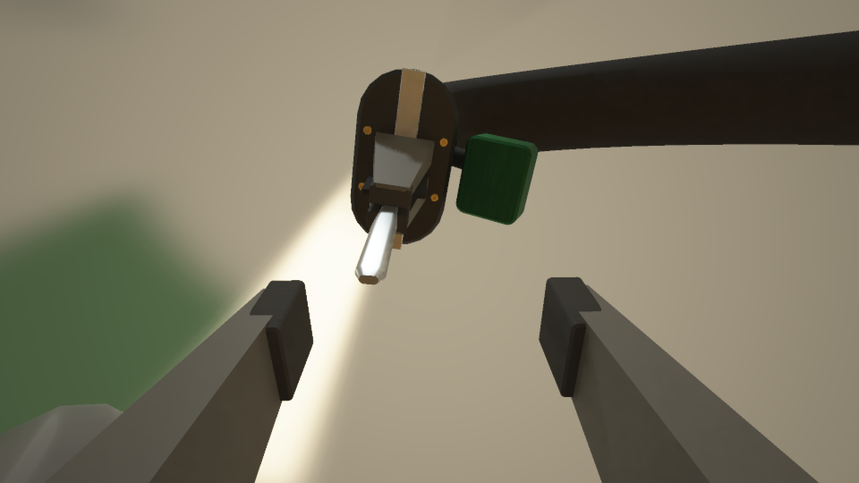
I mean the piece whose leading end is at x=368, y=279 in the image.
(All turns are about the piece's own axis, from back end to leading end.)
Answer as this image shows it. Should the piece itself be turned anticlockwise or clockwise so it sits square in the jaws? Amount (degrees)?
clockwise, 4°
